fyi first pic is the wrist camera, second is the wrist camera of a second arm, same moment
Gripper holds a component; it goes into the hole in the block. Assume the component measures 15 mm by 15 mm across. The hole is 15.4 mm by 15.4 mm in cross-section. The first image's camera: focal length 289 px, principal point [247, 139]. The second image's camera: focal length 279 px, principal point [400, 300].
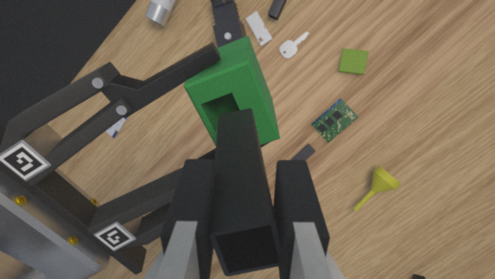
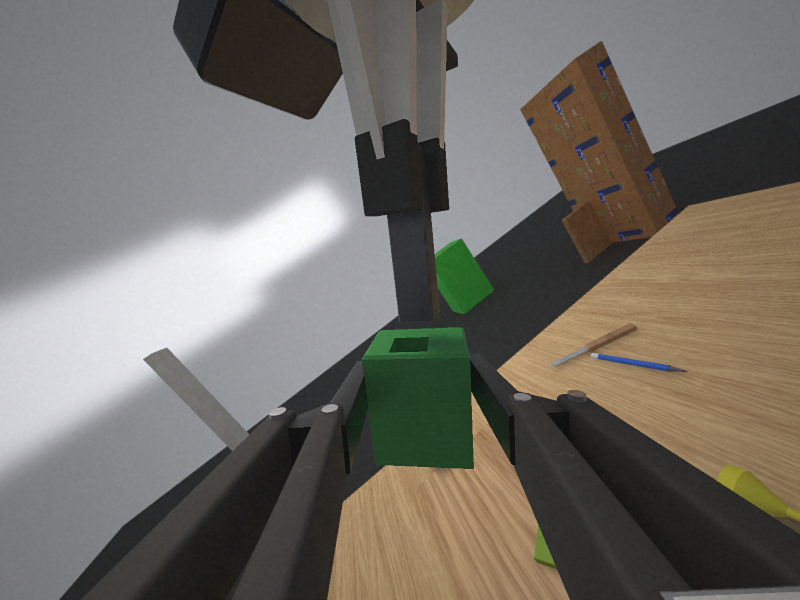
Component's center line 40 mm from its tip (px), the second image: [410, 221]
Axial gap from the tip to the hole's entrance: 10.0 mm
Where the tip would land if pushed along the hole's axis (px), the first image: [239, 116]
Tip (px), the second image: [420, 316]
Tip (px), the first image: [238, 127]

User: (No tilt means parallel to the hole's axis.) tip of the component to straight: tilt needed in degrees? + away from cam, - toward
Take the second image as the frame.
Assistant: +4°

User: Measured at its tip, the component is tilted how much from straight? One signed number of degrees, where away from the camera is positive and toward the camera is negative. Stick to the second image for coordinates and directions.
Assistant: -4°
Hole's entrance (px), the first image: [223, 112]
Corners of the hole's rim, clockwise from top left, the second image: [394, 338], [428, 336], [427, 351], [388, 352]
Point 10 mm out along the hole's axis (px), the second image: [407, 321]
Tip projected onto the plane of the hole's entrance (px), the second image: [421, 338]
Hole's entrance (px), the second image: [409, 344]
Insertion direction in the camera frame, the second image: [0.09, 0.97, 0.23]

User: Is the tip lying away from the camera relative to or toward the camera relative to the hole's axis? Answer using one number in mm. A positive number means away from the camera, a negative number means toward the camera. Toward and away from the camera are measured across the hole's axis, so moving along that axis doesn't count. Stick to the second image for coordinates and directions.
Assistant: 5.5

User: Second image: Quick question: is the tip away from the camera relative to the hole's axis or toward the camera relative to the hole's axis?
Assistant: Away
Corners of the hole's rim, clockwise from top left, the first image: [200, 104], [231, 92], [244, 121], [215, 131]
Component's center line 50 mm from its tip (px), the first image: [244, 202]

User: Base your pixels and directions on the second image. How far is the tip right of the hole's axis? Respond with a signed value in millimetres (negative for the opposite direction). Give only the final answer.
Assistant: 5.4

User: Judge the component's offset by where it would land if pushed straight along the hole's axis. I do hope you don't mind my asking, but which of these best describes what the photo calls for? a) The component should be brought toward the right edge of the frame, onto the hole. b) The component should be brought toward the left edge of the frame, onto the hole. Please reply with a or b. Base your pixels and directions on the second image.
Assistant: b

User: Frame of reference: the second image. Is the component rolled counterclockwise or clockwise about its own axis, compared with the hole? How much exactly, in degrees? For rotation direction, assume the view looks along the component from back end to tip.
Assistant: Clockwise, 9°

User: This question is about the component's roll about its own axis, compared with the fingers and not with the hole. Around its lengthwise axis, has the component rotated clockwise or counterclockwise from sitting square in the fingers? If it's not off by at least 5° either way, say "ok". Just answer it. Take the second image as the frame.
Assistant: Counterclockwise

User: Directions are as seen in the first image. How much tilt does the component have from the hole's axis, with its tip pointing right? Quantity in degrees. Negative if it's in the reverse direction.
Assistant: -3

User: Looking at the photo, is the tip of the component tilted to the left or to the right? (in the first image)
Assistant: To the left.
